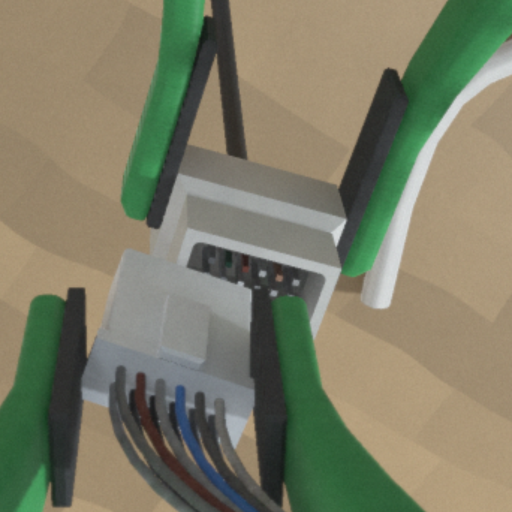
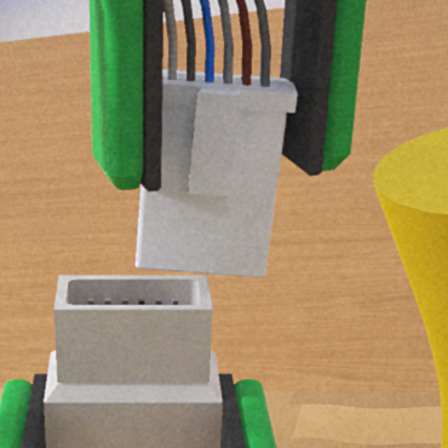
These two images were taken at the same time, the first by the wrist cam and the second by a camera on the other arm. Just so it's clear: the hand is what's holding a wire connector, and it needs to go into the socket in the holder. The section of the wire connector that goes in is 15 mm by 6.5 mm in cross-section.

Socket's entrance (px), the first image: (252, 285)
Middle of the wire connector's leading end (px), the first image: (180, 292)
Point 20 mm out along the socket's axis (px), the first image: (262, 376)
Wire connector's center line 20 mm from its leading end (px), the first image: (168, 387)
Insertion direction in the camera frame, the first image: [0.00, -0.44, 0.90]
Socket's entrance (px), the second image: (133, 291)
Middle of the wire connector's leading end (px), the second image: (200, 263)
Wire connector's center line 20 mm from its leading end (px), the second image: (217, 92)
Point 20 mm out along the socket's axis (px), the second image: (133, 123)
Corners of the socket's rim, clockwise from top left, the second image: (68, 279), (197, 279), (201, 304), (65, 304)
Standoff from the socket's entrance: 2.8 mm
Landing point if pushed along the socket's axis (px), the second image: (199, 285)
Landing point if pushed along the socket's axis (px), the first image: (180, 280)
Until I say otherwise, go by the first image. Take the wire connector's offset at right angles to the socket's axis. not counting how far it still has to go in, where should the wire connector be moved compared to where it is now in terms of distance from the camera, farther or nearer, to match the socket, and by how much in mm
farther, 1.1 mm
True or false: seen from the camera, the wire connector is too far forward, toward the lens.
True
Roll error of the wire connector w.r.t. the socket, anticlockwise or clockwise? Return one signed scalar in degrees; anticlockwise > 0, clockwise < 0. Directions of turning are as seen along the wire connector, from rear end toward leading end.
-3
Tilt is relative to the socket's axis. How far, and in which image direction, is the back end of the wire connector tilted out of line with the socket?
4° to the left
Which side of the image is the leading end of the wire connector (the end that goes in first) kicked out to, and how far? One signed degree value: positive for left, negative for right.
-4°
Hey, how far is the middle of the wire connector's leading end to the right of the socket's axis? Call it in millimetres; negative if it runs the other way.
-8.0
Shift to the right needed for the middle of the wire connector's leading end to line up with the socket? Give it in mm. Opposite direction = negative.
8.0
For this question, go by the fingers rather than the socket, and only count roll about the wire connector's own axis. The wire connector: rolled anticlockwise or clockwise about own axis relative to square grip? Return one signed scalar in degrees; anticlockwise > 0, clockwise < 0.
-19
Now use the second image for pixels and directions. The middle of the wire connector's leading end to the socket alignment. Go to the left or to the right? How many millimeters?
Left, 7.8 mm
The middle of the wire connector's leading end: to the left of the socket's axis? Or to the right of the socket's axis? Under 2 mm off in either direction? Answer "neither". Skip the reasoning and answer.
Right
